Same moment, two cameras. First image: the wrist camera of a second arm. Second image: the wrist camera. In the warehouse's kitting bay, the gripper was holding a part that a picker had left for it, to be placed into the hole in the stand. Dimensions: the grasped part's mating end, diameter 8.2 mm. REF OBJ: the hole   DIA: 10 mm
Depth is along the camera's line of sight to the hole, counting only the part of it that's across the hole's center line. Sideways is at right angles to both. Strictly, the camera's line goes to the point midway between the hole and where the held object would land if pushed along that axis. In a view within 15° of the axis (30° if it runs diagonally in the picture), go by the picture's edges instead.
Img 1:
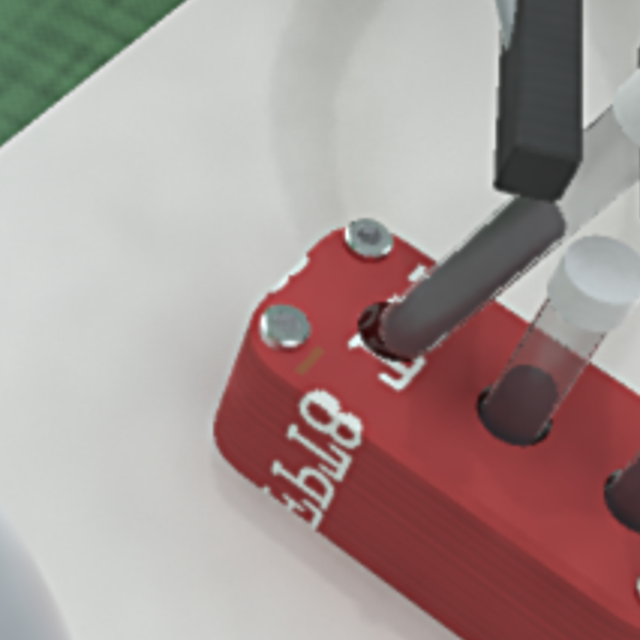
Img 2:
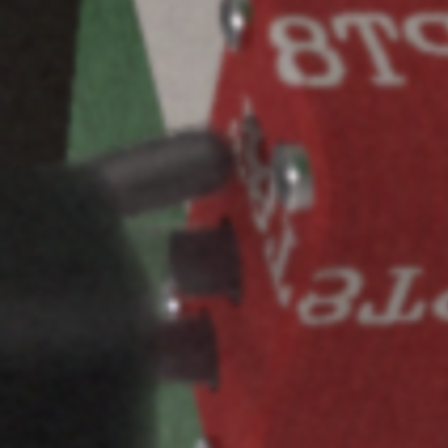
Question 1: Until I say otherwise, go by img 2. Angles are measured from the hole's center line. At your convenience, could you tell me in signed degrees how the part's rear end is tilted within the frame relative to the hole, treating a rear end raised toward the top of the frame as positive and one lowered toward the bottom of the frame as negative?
-13.7°

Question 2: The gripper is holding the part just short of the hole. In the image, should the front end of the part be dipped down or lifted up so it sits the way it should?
down

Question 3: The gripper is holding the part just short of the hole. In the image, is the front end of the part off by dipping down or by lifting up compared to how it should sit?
up

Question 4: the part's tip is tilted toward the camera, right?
yes

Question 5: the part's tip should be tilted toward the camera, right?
no

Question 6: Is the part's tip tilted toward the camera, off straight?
Yes.

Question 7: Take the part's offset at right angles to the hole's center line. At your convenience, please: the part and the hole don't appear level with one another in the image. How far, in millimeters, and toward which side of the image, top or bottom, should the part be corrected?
Toward the bottom, 1.0 mm

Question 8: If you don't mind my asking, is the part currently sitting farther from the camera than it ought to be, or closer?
farther

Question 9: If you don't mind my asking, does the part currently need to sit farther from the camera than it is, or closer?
closer
